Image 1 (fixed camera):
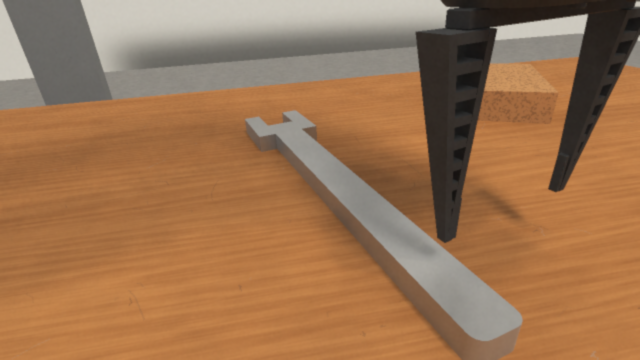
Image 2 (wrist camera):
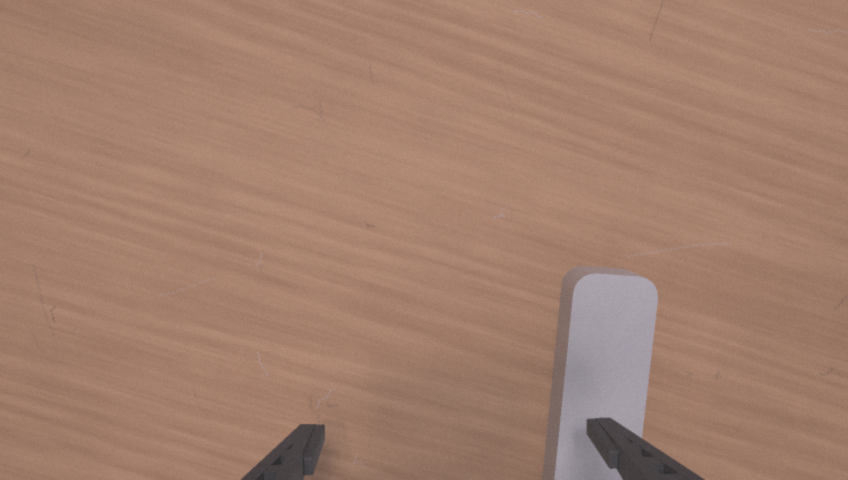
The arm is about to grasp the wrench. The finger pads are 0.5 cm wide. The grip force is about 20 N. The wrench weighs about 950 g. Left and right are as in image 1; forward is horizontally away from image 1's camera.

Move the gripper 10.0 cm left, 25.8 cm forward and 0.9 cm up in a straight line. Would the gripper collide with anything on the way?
No
